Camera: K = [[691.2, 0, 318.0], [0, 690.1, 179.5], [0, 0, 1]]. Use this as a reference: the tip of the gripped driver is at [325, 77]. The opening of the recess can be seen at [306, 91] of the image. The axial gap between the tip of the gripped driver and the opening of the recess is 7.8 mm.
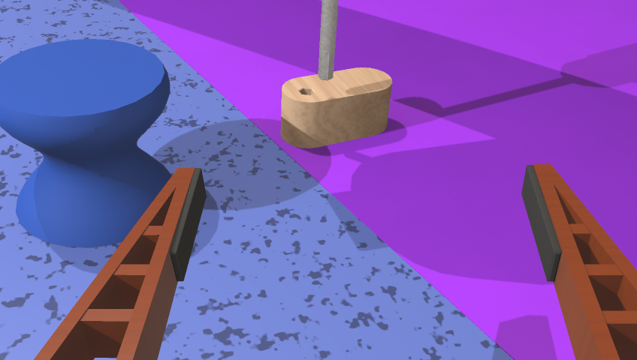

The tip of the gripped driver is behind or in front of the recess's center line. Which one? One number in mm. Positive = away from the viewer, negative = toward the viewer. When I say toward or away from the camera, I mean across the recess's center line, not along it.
-4.2

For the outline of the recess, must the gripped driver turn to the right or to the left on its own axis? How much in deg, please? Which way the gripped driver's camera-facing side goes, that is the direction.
Can't tell exactly from this view: probably between 6° left and 25° right. I'd look again from closer, or from another side.
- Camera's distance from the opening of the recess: 24.3 cm
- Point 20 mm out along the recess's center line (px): [309, 37]
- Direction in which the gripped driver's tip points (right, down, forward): [-0.05, 0.82, 0.57]
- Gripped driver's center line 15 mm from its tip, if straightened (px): [328, 36]
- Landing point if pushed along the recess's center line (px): [324, 98]
